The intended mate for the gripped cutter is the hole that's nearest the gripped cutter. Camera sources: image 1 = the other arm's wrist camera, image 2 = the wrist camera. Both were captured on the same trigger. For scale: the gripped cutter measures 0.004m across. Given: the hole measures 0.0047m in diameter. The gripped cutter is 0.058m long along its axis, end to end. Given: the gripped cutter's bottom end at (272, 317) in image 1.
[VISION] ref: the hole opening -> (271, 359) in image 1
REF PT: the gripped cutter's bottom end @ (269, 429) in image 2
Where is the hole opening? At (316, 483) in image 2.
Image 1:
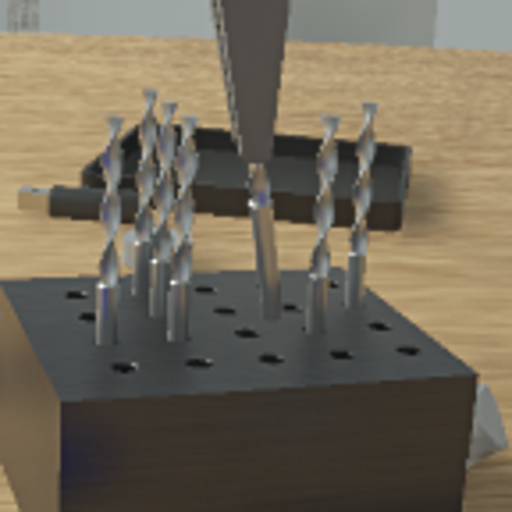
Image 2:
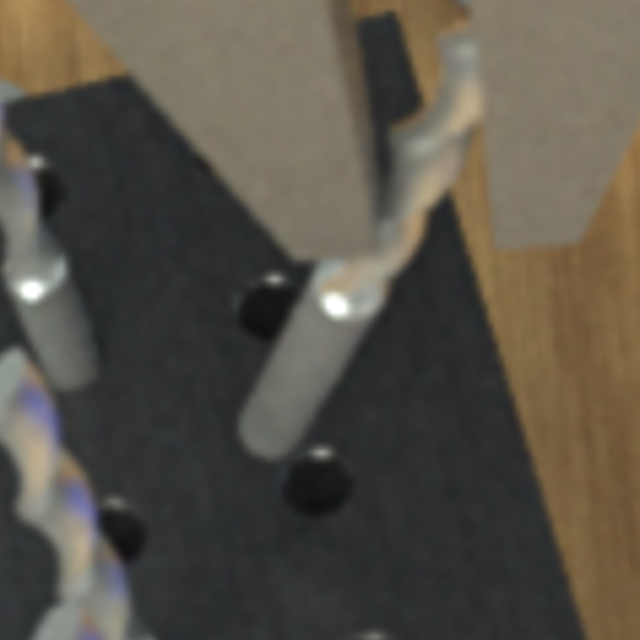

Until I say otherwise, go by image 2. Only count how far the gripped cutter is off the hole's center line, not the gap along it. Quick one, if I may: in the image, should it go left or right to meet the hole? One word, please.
right
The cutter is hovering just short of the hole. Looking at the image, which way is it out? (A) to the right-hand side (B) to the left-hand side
B
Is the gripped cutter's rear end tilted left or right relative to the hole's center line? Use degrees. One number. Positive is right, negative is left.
+15
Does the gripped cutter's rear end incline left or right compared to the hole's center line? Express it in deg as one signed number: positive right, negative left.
+15
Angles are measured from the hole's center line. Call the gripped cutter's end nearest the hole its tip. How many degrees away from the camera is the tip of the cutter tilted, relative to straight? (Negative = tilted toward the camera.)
14°
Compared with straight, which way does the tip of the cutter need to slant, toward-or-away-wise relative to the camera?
Toward the camera
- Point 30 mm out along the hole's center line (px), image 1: (282, 203)
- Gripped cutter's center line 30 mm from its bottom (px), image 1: (258, 180)
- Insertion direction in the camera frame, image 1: [-0.05, 0.96, 0.27]
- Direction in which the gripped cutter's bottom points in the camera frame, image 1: [0.12, 0.82, 0.56]
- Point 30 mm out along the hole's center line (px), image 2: (256, 232)
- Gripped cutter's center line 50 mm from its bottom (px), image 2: (460, 86)
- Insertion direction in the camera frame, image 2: [0.02, 0.38, 0.92]
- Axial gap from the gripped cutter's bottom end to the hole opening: 8 mm
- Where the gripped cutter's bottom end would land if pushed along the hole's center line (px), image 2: (283, 484)
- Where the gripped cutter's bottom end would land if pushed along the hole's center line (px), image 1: (270, 354)
